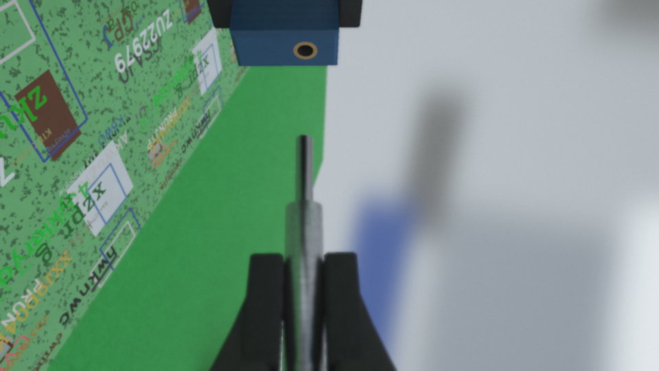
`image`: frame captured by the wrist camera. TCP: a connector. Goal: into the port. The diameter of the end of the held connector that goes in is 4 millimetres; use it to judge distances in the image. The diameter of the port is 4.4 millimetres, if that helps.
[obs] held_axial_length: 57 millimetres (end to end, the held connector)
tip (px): x=304, y=137
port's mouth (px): x=305, y=50
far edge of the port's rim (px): x=305, y=56
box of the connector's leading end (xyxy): [298, 134, 310, 140]
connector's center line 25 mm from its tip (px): x=304, y=238
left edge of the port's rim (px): x=297, y=50
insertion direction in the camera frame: [-0.02, -0.90, 0.44]
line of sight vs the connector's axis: 57.5°
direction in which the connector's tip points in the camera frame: [-0.02, -0.90, 0.44]
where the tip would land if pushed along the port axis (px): x=304, y=45
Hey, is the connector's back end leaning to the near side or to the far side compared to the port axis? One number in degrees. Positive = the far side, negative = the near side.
0.0
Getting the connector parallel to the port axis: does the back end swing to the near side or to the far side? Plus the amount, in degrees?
0.0°
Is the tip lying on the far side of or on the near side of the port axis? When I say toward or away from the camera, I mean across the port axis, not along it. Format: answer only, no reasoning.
near side
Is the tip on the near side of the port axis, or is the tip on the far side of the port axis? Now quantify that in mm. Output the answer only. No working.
2.0 mm to the near side
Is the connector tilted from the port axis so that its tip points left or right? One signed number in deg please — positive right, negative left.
0.0
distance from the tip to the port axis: 2.0 mm
